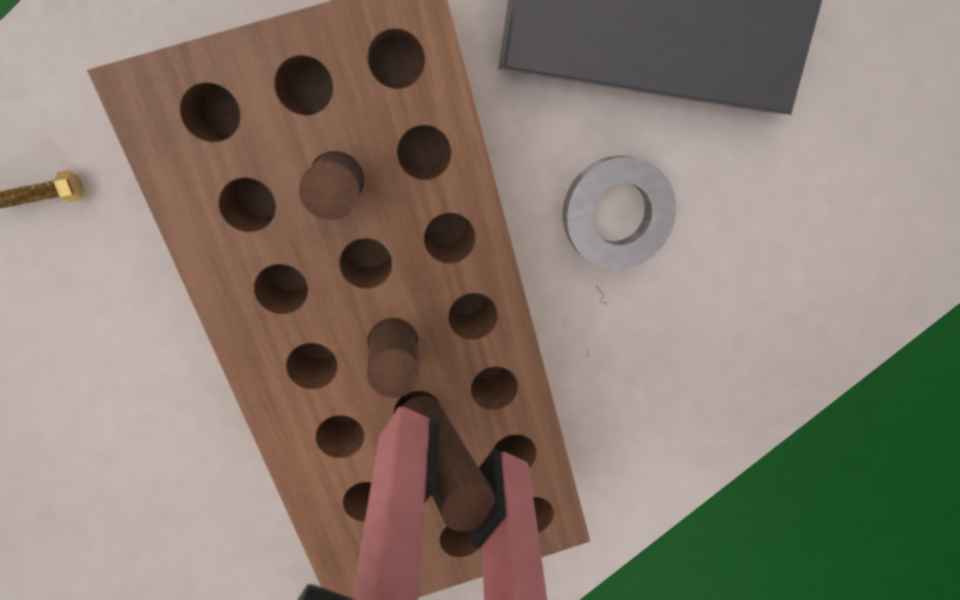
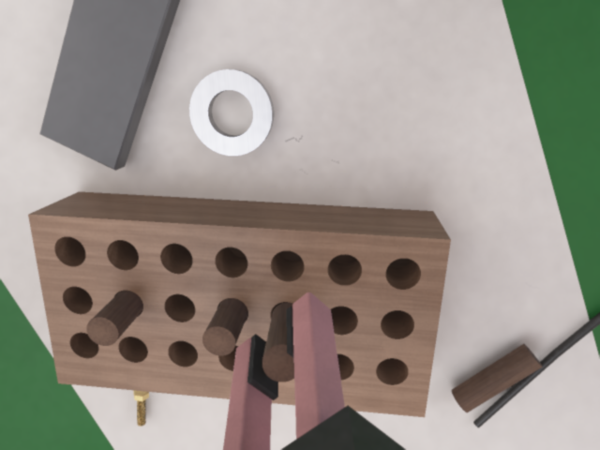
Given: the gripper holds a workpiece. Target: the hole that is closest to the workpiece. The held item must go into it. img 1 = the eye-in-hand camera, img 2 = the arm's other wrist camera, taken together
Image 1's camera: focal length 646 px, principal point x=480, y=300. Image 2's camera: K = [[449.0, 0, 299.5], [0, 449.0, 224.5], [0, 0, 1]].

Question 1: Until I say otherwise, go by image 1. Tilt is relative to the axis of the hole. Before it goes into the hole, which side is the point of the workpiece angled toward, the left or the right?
It's angled toward the left.
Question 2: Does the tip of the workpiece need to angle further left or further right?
Further right
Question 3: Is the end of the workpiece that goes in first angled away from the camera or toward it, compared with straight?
toward
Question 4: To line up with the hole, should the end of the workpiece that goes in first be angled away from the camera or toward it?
away
